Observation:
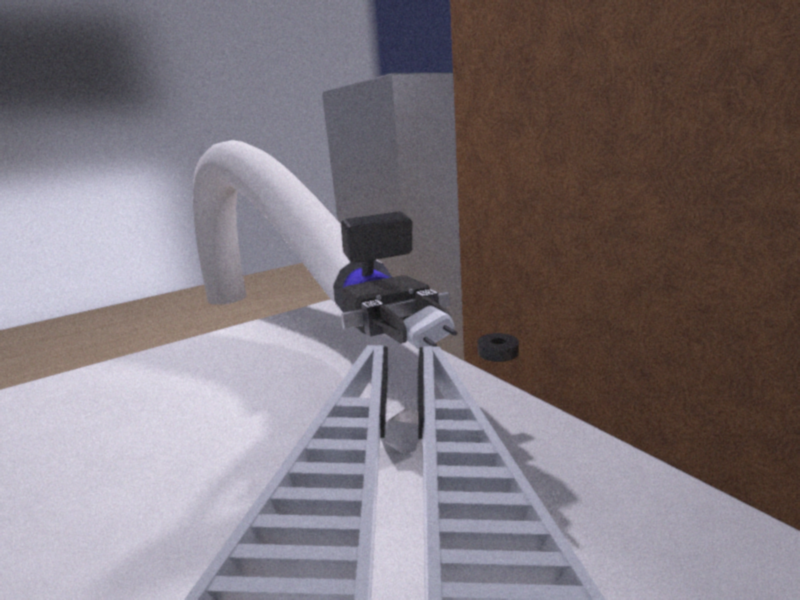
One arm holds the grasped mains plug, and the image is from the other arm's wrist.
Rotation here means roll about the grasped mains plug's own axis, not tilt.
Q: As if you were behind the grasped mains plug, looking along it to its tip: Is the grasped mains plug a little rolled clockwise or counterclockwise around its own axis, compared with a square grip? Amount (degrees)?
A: 18° clockwise

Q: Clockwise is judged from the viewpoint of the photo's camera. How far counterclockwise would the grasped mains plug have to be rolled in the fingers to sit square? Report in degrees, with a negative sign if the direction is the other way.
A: -18

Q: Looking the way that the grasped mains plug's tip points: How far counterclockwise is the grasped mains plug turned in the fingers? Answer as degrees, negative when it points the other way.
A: -18
